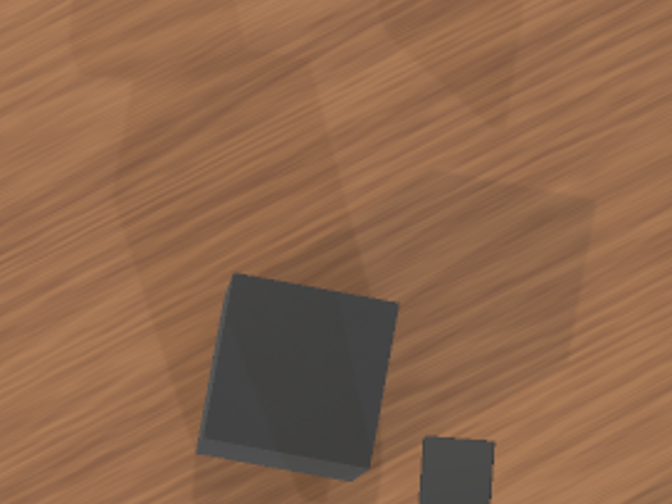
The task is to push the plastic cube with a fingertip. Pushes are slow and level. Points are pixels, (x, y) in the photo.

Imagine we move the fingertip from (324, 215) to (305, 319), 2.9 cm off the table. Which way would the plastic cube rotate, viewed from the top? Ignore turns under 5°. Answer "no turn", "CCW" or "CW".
no turn
